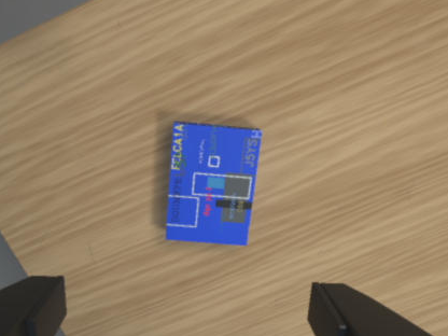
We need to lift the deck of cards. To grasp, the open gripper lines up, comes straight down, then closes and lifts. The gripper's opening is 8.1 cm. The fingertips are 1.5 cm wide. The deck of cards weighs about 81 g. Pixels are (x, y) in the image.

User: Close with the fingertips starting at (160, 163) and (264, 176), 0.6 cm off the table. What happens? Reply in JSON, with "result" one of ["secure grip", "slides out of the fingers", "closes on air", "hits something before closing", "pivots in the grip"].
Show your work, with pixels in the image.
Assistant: Way in: clear.
The fingers overlap it by 1.2 cm from their tips.
Width at the pads: 6.3 cm
Once gripped, the pads press on it head-on.
Weight: about 81 g
Center of mass: (211, 184), 1.1 cm horizontally from the middle of where it's gripped
The pads can hold that.
Answer: {"result": "secure grip"}
